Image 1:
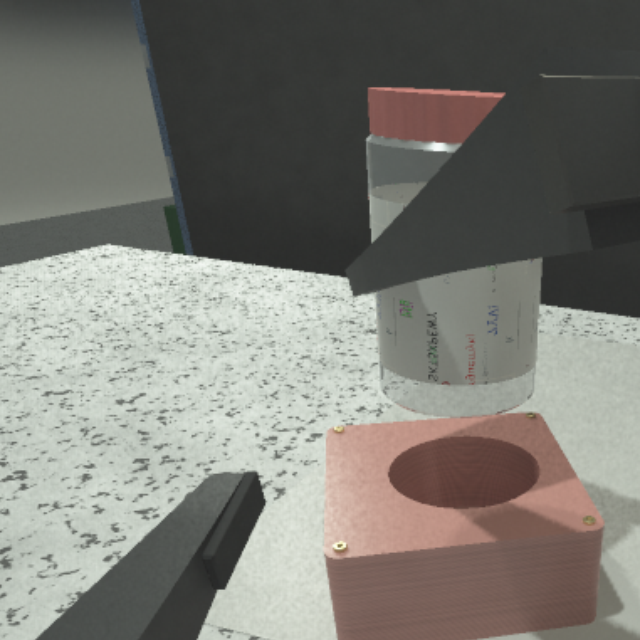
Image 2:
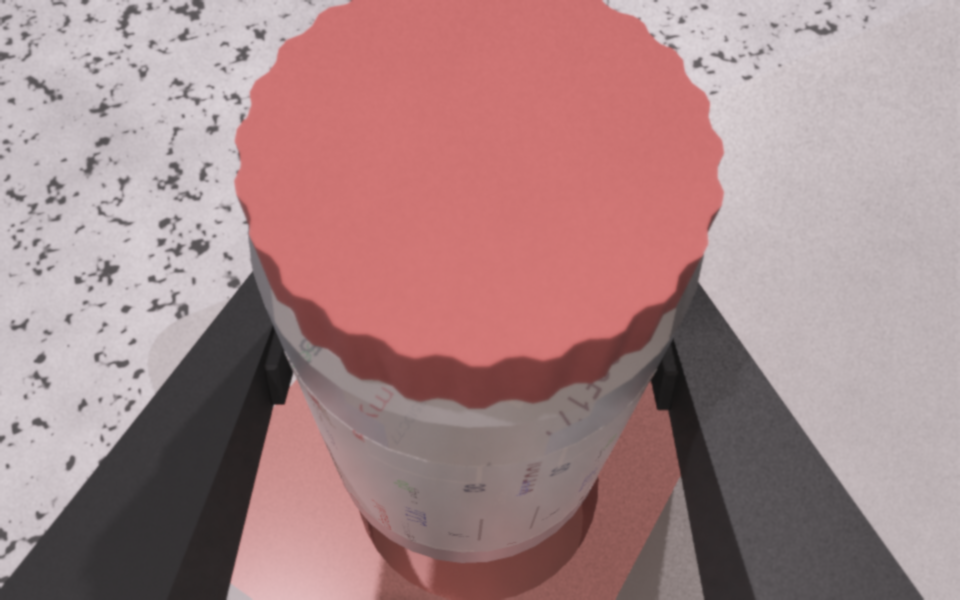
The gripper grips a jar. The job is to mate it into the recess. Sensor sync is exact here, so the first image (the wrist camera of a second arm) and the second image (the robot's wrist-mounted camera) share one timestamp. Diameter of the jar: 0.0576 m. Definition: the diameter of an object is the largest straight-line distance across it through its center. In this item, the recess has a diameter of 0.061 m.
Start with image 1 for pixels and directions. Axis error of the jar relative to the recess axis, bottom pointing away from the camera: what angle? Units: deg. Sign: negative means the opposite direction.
0
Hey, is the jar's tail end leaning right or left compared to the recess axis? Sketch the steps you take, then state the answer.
Bottom at (458, 388)
50 mm back along its center line: (458, 251)
If it were straight, that would be at (454, 251)
The difference has a component of 4.3 px right
At about 2.94 px/mm, that's 4.3 / 2.94 = 1.5 mm
Its tail end leans asin(1.5 / 50) = 2° that way, so its bottom points left
Answer: Right
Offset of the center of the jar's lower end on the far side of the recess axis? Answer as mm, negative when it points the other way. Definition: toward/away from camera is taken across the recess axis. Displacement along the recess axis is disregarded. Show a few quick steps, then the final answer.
Image 1: bottom at (458, 388), recess at (464, 469)
Image 2: bottom at (468, 426), recess at (477, 475)
Let g be the gap along the axis, d the offset away from image 1's camera, and s the offset to the right in image 1
s ≈ -1.5 mm
In image 1 it looks 30.3 mm out along the axis: 0.88 g + 0.48 d = 30.3
In image 2 it looks -1.9 mm across the axis (right is positive): 0.64 d + 0.77 s = -1.9
Solving: g = 35.1 mm, d = -1.2 mm
Answer: -1.2
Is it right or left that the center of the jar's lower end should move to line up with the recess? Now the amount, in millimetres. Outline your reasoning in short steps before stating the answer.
Bottom at (458, 388), recess at (464, 469)
Gap along the axis ≈ 35.1 mm
Pushed straight in, it lands at (460, 470)
Its miss has a component of 3.8 px left
Scale that way ≈ 2.49 px/mm
Offset = 3.8 / 2.49 = 1.5 mm
Answer: 1.5 mm right
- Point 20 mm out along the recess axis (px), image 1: (463, 424)
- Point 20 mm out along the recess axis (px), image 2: (477, 449)
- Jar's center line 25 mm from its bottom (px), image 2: (470, 382)
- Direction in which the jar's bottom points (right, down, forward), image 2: [-0.03, 0.46, 0.89]
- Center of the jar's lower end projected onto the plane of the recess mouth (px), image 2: (469, 474)
